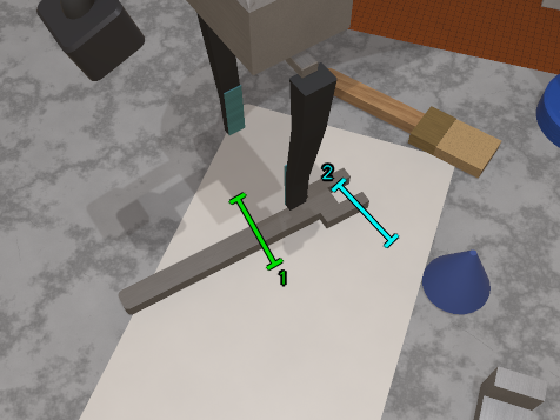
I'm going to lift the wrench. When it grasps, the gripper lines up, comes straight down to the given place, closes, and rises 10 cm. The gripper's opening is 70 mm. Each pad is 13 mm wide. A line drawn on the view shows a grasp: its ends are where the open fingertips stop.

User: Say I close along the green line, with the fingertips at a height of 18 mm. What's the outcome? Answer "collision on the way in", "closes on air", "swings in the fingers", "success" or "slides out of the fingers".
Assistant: closes on air
